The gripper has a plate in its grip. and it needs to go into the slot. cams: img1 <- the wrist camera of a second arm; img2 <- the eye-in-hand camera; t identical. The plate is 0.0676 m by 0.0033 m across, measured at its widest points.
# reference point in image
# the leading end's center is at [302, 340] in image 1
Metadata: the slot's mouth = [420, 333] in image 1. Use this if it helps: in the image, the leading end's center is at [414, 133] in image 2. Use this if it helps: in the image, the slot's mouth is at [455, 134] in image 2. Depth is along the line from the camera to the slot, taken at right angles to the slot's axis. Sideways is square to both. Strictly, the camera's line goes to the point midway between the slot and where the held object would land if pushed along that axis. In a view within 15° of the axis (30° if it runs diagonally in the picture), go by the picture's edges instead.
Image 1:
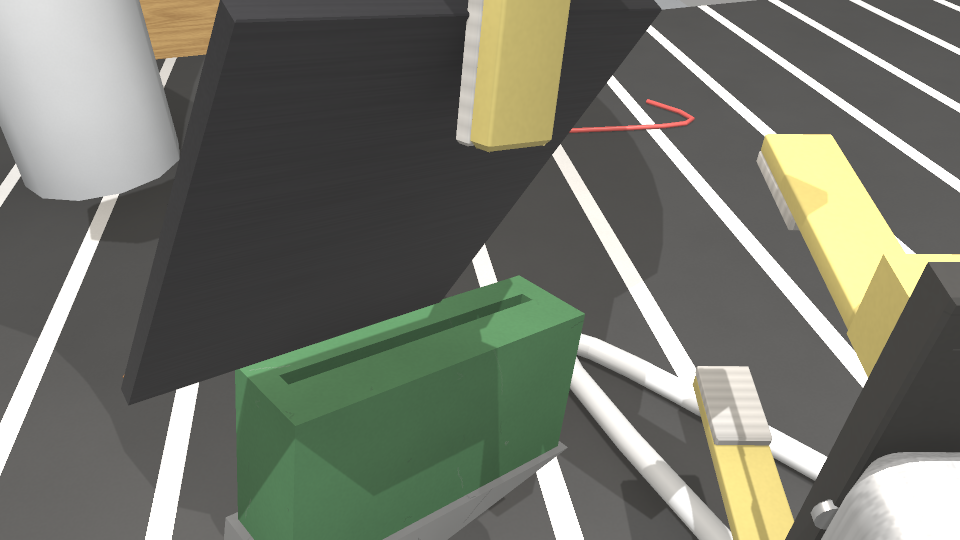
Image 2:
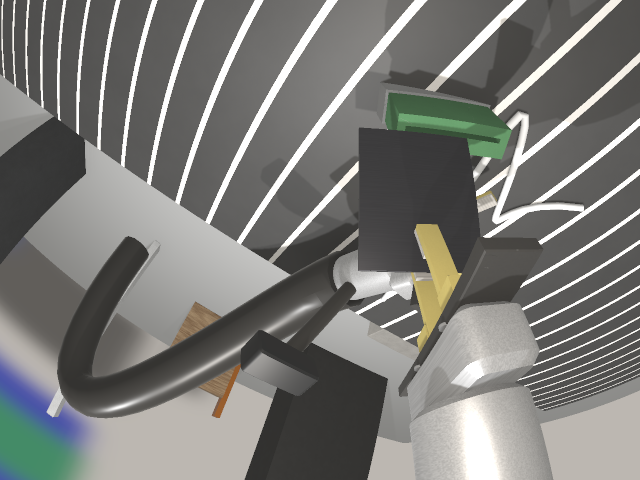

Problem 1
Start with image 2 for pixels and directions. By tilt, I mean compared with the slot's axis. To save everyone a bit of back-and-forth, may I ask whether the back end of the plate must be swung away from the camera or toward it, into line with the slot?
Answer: Toward
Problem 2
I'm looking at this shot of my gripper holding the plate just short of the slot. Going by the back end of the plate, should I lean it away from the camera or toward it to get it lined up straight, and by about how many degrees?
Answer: Toward the camera, 24°
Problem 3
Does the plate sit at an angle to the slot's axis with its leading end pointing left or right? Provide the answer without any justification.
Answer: Right
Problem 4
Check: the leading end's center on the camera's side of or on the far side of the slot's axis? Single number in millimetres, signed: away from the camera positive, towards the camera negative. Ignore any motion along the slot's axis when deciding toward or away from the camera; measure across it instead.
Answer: -20.1
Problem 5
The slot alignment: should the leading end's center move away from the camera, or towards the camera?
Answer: Away
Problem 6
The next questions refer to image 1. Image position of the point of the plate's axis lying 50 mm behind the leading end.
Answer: [394, 174]
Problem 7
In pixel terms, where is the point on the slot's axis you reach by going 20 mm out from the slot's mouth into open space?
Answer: [428, 252]
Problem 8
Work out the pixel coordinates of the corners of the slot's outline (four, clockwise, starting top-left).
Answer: [279, 375], [522, 293], [532, 299], [288, 384]
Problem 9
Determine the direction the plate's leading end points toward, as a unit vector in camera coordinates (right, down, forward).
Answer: [-0.44, 0.56, 0.70]
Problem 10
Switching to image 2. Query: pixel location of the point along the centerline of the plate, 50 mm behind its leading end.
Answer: [421, 212]
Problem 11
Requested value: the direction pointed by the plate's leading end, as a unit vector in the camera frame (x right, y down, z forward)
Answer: [0.04, -0.97, 0.24]
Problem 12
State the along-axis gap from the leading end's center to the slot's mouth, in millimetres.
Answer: 7.4 mm
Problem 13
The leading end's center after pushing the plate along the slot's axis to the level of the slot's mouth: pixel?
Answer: [412, 128]
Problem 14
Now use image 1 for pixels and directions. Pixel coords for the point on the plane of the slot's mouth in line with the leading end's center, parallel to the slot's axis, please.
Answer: [301, 371]
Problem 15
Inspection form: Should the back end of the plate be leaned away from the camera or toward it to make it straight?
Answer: The back end should be leaned 26° away from the camera.
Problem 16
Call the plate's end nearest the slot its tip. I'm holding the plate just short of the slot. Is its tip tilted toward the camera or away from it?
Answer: Away from the camera.
